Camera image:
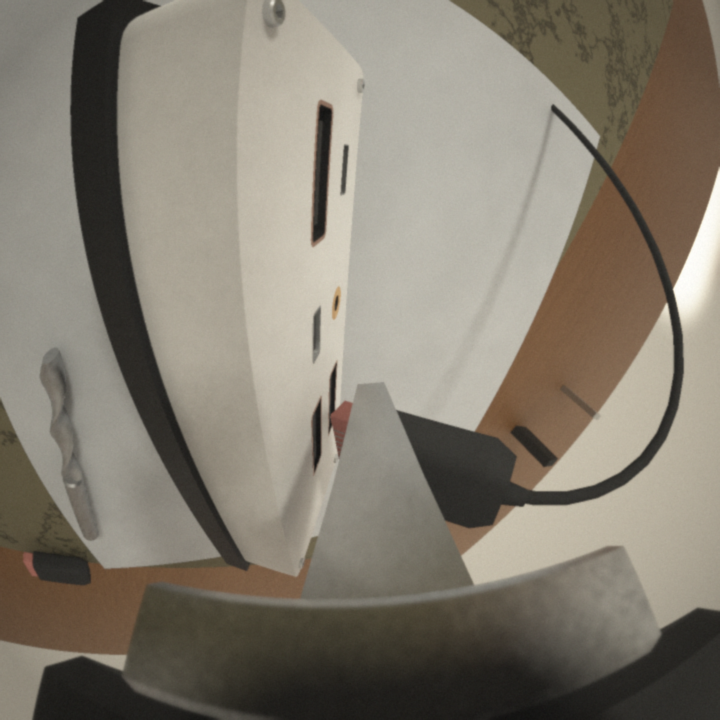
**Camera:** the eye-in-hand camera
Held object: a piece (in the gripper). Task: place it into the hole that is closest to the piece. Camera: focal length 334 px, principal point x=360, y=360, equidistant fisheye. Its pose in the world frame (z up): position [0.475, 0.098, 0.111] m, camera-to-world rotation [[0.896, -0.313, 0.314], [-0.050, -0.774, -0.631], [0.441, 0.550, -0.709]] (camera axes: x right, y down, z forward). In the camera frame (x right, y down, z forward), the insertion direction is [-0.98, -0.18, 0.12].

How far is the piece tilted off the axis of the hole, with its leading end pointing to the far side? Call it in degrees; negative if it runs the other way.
20

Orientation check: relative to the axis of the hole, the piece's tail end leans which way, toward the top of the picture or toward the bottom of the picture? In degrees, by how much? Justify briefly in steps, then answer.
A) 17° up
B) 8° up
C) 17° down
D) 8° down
Leading end at x=343, y=439
30 mm back along its center line: x=436, y=472
If it were straight, that would be at x=440, y=458
The difference has a component of 14.1 px toward the bottom of the picture
At about 3.47 px/mm, that's 14.1 / 3.47 = 4.1 mm
Its tail end leans asin(4.1 / 30) = 8° that way, so its leading end points toward the top of the picture
So: D

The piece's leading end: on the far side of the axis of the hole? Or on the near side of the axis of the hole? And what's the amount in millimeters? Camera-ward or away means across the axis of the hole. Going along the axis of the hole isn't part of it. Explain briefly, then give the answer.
Leading end at x=343, y=439, hole at x=317, y=438
Gap along the axis ≈ 7.7 mm
Pushed straight in, it lands at x=318, y=434
Its miss has a component of 0.7 px to the far side
Scale that way ≈ 0.64 px/mm
Offset = 0.7 / 0.64 = 1.1 mm
So: 1.1 mm to the far side

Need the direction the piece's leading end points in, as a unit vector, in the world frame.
[-0.56, -0.09, -0.82]

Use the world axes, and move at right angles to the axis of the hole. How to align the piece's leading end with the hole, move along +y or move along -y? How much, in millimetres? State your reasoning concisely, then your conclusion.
Move toward the bottom of the picture ≈ 1.3 mm, along [-0.56, -0.57, 0.61]
Move to the far side ≈ -1.1 mm, along [0.28, -0.82, -0.51]
y: 1.3 × -0.57 + -1.1 × -0.82 = 0.2 mm
So: 0.2 mm +y

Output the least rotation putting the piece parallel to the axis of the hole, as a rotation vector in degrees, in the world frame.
[9, 18, -8]

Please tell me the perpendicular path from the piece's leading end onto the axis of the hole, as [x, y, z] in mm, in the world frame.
[-1.0, 0.2, 1.4]

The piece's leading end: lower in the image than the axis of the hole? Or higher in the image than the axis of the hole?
higher

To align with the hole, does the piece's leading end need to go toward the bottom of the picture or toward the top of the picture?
down
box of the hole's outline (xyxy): [312, 397, 321, 474]
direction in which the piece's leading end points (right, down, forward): [-0.86, -0.20, 0.47]
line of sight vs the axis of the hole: 79°
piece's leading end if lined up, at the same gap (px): x=341, y=444
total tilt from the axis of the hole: 21°
